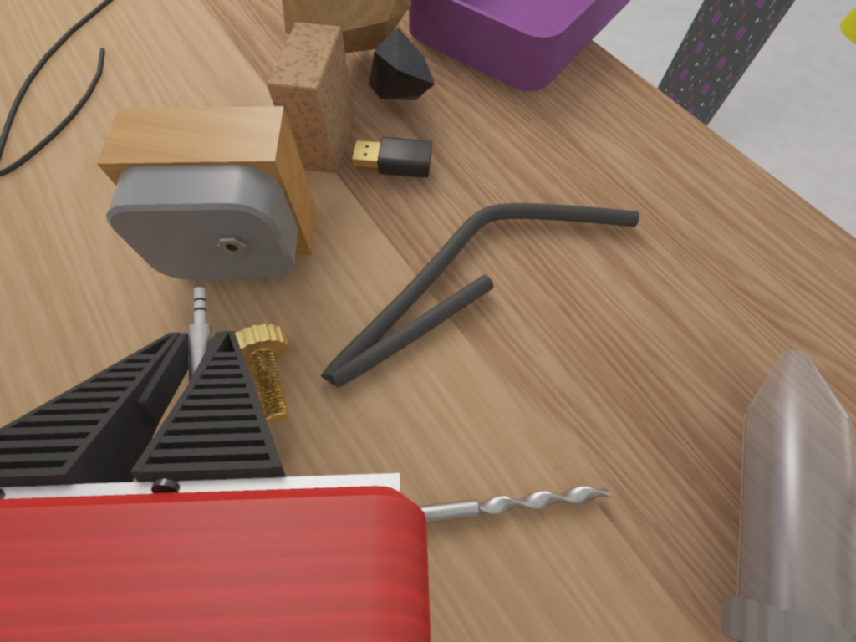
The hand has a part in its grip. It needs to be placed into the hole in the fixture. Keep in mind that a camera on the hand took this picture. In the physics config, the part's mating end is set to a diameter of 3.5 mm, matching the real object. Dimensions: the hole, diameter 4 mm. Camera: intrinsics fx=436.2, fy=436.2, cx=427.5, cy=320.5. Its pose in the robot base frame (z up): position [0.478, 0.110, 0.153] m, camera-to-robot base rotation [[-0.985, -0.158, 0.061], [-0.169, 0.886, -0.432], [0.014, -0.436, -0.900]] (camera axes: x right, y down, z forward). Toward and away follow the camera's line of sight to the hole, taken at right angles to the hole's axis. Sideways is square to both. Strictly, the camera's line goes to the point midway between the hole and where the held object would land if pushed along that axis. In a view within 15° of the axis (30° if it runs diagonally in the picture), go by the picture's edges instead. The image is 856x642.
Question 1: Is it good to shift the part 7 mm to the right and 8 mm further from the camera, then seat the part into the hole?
No. That move goes the wrong way. Tilt the part's back end 10.6 deg to the left, pivoting on its leading end. Move the part 7 mm to the right and 8 mm nearer to the camera. Then guide it straight in.
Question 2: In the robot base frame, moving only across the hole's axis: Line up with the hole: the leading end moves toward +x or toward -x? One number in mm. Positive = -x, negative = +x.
+10
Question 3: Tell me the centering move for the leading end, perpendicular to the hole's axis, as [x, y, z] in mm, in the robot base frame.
[-9.6, -2.0, 3.8]
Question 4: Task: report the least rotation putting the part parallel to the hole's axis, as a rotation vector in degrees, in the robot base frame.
[4, 1, -10]
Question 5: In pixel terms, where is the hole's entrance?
(231, 247)
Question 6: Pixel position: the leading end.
(199, 288)
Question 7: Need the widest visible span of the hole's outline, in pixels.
13
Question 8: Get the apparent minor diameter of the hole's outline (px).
6
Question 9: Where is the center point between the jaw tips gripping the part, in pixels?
(206, 342)
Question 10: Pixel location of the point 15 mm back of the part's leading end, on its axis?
(200, 330)
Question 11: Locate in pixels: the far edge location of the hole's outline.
(231, 250)
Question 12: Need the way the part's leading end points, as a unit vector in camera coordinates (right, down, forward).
[-0.20, -0.91, 0.35]
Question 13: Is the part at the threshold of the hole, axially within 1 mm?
No
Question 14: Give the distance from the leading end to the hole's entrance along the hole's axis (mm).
13
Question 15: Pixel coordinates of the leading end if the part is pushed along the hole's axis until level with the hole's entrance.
(207, 254)
